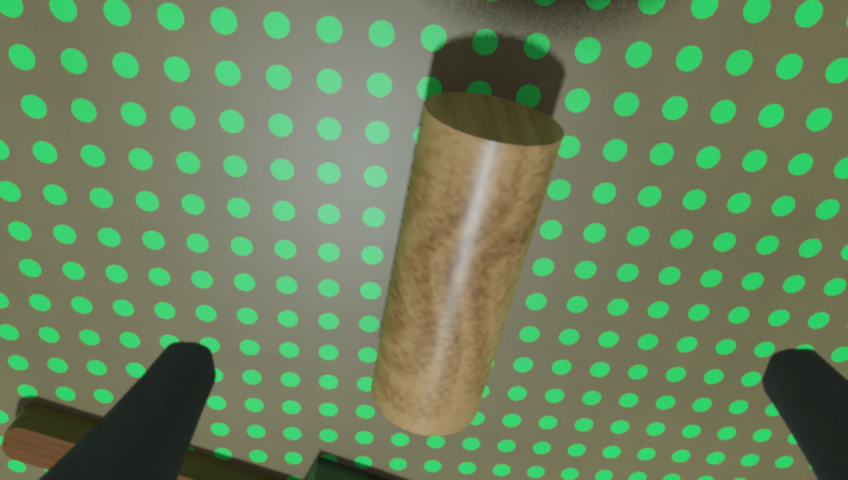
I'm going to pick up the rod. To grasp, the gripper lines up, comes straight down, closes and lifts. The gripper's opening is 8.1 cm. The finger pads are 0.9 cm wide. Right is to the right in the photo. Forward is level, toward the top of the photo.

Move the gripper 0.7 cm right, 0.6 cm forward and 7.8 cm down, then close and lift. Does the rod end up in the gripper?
Yes

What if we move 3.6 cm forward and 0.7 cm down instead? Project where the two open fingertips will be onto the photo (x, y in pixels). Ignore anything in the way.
(182, 113) and (817, 120)

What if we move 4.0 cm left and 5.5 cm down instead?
(107, 195) and (471, 199)

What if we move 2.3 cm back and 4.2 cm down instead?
(286, 314) and (649, 318)
